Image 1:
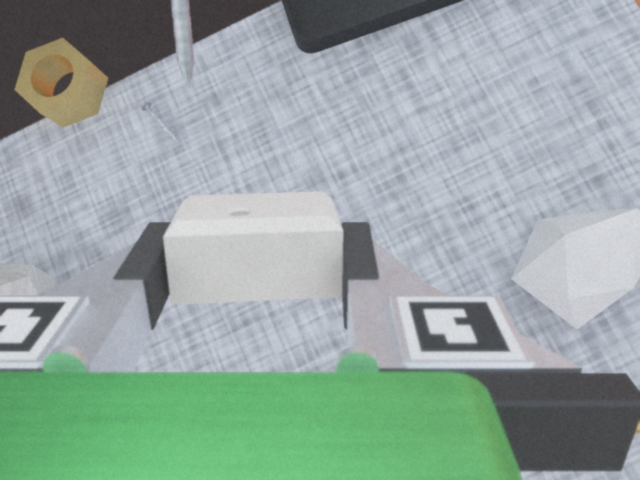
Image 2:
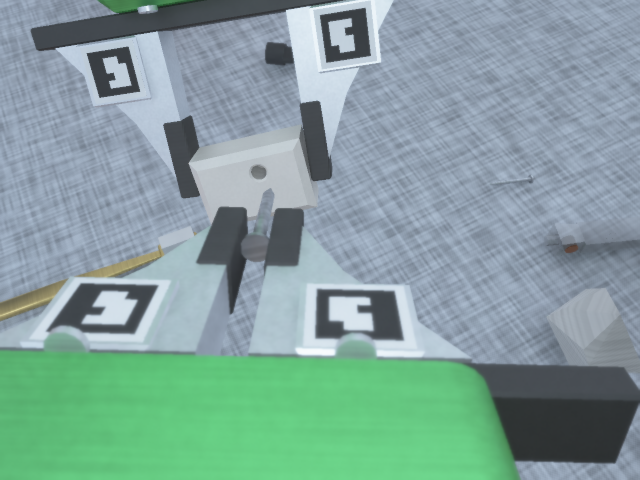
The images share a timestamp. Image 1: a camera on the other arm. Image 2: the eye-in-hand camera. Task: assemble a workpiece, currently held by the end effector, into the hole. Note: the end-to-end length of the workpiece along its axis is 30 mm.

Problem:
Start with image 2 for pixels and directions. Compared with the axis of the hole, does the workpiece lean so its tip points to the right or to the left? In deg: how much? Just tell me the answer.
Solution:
left, 1 deg
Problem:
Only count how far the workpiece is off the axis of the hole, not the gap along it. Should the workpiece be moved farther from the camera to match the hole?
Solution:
Yes
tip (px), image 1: (188, 88)
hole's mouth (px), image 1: (239, 211)
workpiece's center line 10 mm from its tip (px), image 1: (182, 25)
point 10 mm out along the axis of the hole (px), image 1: (236, 160)
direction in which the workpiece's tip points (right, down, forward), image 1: [0.02, 0.94, 0.34]
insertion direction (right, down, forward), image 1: [0.01, 0.94, 0.35]
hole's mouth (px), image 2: (258, 173)
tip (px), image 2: (270, 188)
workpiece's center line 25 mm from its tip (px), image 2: (258, 237)
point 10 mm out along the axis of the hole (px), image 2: (254, 186)
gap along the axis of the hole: 23 mm
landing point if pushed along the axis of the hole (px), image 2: (279, 156)
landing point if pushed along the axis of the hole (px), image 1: (200, 218)
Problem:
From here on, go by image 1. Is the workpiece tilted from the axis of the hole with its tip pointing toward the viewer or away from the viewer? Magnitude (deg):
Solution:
toward, 1 deg
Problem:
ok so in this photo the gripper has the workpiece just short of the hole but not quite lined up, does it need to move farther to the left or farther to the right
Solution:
farther to the right
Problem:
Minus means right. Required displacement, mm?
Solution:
-7 mm
